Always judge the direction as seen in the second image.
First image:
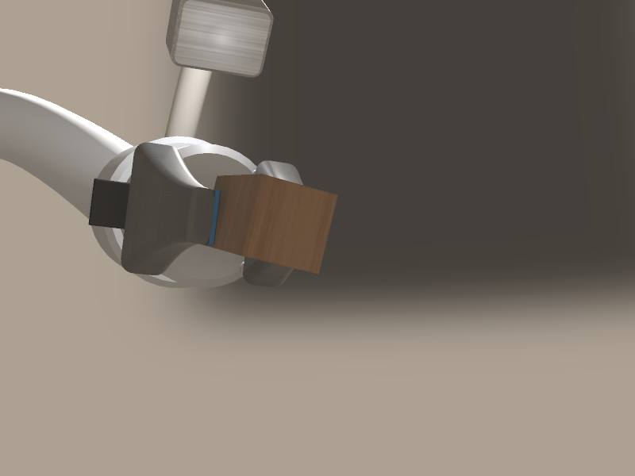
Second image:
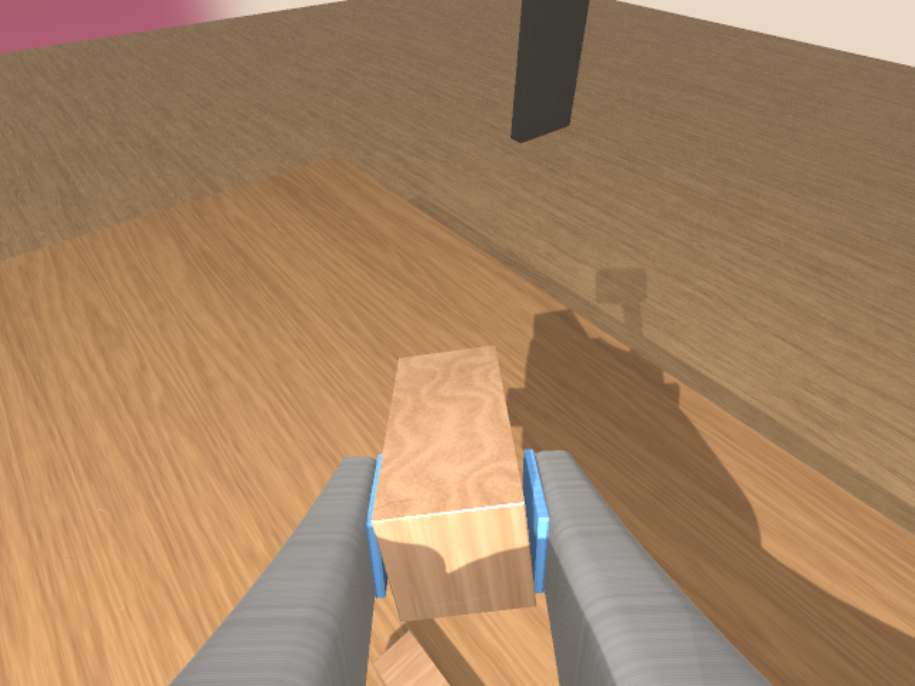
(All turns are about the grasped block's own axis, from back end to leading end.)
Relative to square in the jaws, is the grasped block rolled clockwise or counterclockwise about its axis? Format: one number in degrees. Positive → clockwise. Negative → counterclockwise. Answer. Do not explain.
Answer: -7.0
